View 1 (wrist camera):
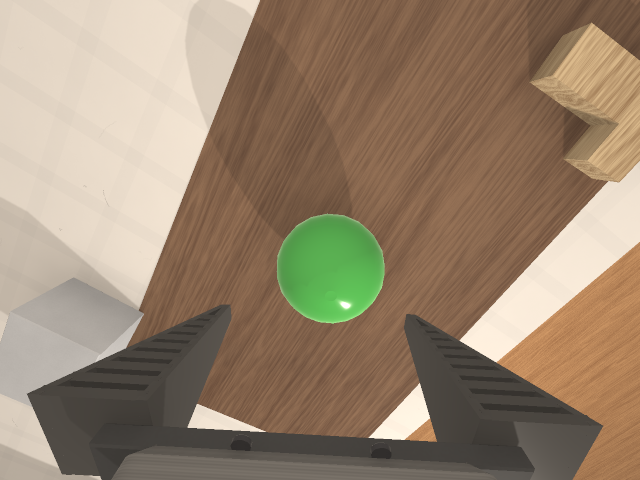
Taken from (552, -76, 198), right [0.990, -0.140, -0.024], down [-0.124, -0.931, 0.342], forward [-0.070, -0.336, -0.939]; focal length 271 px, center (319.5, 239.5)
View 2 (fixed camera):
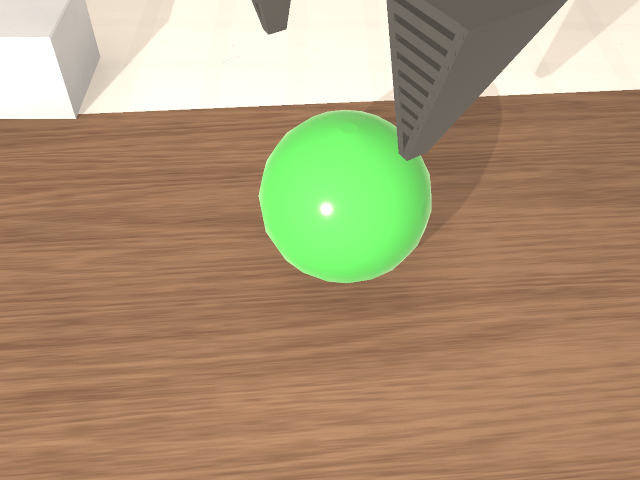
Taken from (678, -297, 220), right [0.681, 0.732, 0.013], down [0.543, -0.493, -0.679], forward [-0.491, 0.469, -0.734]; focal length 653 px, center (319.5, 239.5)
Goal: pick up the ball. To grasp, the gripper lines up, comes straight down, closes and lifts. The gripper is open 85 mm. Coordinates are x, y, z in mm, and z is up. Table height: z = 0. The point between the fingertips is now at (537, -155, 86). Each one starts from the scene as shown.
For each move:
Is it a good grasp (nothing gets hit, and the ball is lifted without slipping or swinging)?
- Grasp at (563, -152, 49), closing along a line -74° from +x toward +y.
No
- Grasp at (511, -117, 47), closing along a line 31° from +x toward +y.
No
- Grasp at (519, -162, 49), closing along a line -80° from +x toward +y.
No
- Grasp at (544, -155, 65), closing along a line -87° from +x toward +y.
No
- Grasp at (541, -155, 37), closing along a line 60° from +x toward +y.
Yes
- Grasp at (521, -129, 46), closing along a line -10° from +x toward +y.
No
